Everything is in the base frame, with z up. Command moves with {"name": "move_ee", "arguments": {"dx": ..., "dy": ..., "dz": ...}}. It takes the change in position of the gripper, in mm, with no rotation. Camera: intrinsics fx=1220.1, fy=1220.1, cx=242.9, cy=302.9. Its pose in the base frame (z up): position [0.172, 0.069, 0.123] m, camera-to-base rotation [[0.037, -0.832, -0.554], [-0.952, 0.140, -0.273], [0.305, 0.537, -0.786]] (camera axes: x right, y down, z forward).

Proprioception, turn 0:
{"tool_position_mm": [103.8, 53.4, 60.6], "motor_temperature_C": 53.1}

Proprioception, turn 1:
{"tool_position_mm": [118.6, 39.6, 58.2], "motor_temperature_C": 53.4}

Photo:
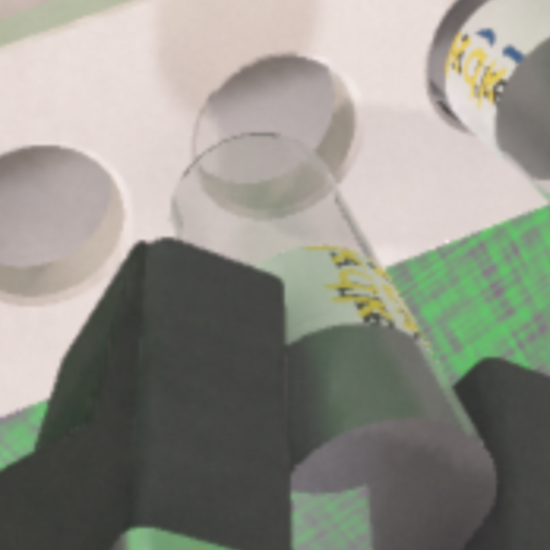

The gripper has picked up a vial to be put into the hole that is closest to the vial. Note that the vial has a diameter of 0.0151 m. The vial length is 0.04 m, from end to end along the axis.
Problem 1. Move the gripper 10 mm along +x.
{"name": "move_ee", "arguments": {"dx": 10.0, "dy": 0.0, "dz": 0.0}}
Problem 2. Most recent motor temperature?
53.4 C
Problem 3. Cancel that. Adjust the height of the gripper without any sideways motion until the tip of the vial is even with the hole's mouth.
{"name": "move_ee", "arguments": {"dx": 0.0, "dy": 0.0, "dz": -7.9}}
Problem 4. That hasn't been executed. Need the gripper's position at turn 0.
[103.8, 53.4, 60.6]
